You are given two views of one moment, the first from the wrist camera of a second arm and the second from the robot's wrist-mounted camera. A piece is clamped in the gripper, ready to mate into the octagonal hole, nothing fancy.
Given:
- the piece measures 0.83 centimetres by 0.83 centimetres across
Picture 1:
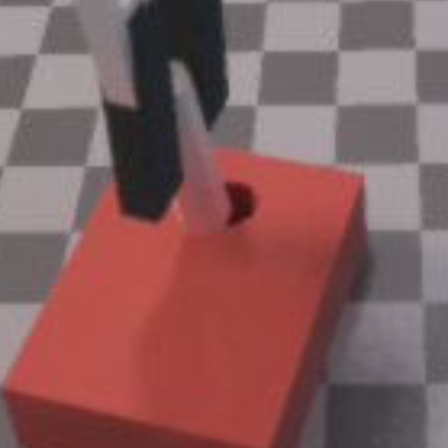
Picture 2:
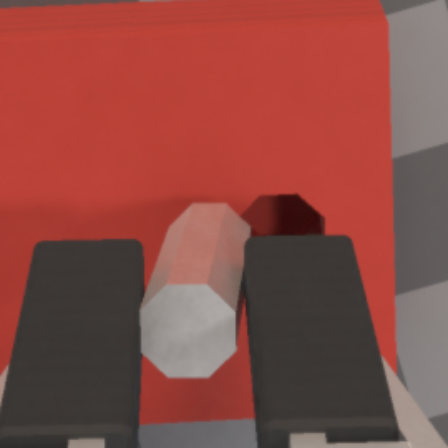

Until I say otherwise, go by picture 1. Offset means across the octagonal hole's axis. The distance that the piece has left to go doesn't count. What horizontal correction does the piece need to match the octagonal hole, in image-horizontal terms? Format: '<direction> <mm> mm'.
right 4.5 mm

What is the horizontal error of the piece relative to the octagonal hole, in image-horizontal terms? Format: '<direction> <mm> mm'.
left 4.5 mm

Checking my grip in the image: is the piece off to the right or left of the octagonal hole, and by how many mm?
Left, 4.5 mm

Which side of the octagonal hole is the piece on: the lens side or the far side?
the lens side

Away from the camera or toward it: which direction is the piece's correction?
Away from the camera.

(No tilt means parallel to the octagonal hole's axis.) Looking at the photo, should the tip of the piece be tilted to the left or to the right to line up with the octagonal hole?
To the left.

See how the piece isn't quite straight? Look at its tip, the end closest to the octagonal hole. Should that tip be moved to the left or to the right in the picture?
Left
